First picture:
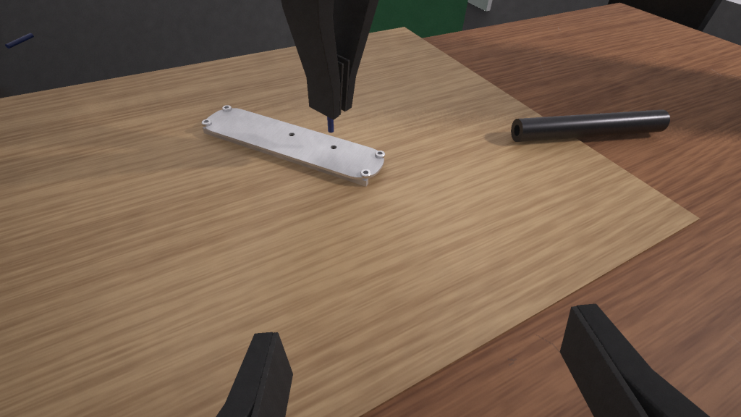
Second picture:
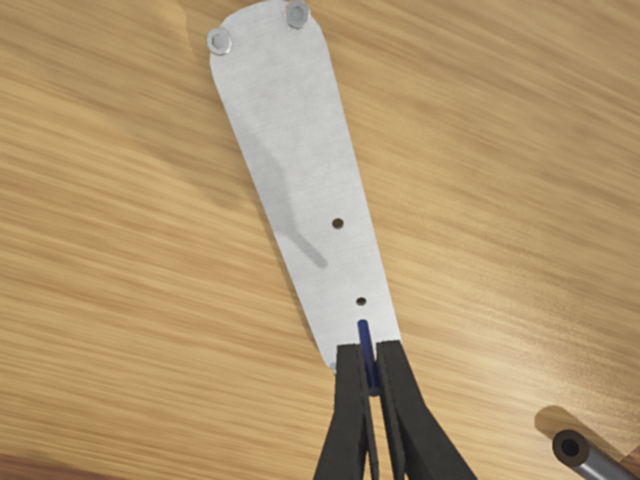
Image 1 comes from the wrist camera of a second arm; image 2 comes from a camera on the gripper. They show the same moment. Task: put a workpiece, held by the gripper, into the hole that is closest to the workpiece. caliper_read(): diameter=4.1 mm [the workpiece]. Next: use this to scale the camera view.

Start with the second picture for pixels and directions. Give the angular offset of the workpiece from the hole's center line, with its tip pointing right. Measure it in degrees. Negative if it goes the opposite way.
0
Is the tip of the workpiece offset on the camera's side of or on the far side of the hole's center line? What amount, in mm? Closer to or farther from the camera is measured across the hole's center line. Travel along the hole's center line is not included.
0.7 mm to the camera's side
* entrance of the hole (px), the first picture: (333, 147)
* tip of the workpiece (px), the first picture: (331, 131)
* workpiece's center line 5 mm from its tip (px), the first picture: (330, 124)
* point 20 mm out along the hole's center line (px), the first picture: (332, 121)
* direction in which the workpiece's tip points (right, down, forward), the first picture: [-0.03, 0.69, 0.72]
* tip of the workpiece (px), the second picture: (362, 323)
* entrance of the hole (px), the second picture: (361, 301)
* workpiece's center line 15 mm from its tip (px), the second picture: (368, 355)
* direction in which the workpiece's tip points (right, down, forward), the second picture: [-0.01, -0.45, 0.90]
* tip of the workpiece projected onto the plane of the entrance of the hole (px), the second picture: (358, 300)
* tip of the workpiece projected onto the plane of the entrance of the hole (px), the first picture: (332, 147)
